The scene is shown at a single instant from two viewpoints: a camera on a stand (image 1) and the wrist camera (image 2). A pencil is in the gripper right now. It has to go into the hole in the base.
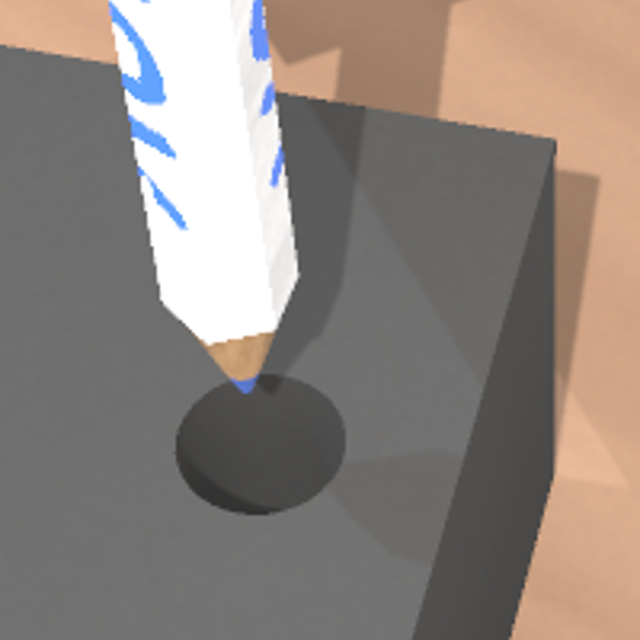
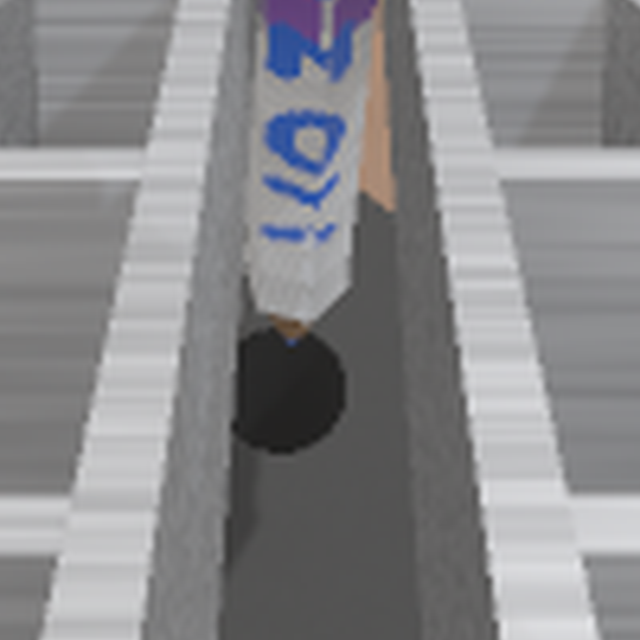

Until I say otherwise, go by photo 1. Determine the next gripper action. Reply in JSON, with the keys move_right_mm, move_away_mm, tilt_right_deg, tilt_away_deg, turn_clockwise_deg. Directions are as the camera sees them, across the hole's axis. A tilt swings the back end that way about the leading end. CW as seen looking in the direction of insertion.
{"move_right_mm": 0.5, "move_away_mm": 0.8, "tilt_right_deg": 2, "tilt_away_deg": 2, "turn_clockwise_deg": 0}
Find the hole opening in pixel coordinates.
(260, 443)
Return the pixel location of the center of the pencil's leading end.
(246, 387)
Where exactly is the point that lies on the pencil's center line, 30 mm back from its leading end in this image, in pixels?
(192, 40)
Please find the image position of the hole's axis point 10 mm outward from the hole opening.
(250, 336)
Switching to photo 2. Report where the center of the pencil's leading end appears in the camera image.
(291, 339)
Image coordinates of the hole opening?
(282, 388)
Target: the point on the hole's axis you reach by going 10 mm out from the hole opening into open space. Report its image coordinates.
(280, 324)
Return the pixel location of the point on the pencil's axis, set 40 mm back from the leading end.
(313, 2)
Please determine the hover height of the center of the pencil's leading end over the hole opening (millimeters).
6.5 mm
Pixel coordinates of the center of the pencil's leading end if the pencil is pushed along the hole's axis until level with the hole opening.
(292, 380)
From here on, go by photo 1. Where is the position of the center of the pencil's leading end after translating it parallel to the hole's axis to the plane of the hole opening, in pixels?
(252, 456)
